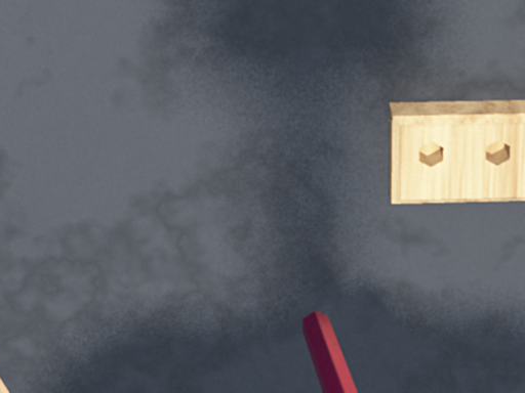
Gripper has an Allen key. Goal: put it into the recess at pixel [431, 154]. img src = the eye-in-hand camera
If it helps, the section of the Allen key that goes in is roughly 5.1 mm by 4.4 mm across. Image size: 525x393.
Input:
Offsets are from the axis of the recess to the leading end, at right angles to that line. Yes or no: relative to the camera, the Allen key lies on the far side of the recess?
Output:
Yes
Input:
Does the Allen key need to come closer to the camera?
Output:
Yes.
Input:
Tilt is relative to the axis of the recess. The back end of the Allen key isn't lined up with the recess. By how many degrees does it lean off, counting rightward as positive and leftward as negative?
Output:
+11.0°
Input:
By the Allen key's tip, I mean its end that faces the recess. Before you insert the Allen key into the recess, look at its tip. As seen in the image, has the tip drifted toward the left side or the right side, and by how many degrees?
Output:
The left side, 11.0 degrees
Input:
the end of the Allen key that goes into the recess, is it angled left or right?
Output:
left
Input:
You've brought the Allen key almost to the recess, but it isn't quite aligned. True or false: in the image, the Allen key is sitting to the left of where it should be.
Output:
True
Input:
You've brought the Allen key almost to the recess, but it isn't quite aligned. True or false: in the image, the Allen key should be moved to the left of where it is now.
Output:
False
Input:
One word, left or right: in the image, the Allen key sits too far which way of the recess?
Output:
left
